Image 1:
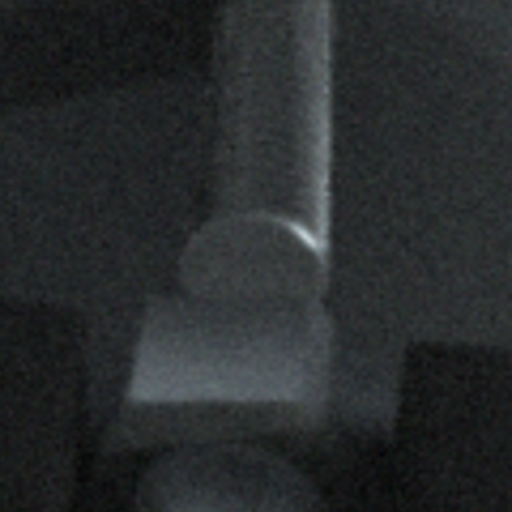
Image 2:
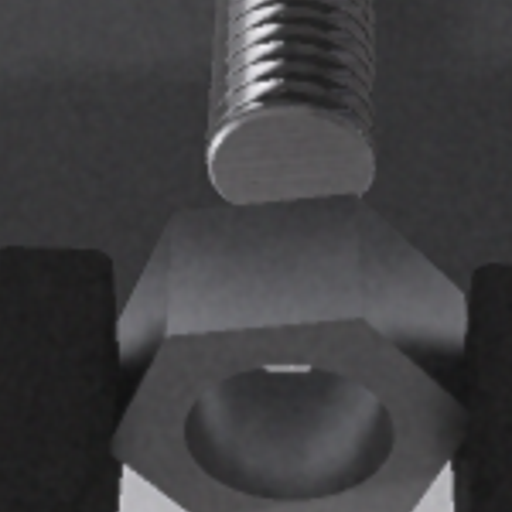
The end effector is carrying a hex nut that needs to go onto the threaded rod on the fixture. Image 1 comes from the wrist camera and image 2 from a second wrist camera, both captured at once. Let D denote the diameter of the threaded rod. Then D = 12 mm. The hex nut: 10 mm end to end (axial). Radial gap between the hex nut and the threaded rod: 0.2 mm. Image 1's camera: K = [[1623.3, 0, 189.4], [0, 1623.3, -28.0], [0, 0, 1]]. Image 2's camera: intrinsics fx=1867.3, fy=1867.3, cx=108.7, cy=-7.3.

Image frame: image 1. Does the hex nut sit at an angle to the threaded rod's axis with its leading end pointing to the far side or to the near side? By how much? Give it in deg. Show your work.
Leading end at (243,397)
10 mm back along its center line: (230,507)
If it were straight, that would be at (234,502)
The difference has a component of 5.8 px to the far side
At about 11.21 px/mm, that's 5.8 / 11.21 = 0.5 mm
Its back end leans asin(0.5 / 10) = 3° that way, so its leading end points to the near side
Answer: 3 degrees to the near side

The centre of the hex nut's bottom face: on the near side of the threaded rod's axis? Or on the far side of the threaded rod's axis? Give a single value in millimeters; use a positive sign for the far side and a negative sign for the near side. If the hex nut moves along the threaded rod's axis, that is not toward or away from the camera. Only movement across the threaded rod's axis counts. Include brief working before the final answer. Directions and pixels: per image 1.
Image 1: leading end at (243,397), threaded rod at (253,276)
Image 2: leading end at (287,306), threaded rod at (290,169)
Let g be the gap along the axis, d the offset away from image 1's camera, and s the offset to the right in image 1
s ≈ 0.0 mm
In image 1 it looks 8.5 mm out along the axis: 0.61 g + 0.79 d = 8.5
In image 2 it looks 8.7 mm out along the axis: 0.73 g - 0.69 d = 8.7
Solving: g = 12.8 mm, d = 0.9 mm
Answer: 0.9

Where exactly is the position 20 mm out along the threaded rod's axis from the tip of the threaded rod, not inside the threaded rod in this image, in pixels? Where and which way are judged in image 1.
(237,461)

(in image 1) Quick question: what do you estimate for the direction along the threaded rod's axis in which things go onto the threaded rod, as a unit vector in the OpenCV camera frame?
[0.09, -0.46, 0.89]

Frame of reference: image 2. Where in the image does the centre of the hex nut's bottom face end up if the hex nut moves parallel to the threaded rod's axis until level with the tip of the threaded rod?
(290,160)

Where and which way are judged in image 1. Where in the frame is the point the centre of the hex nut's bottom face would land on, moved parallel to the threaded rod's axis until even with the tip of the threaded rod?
(252,284)
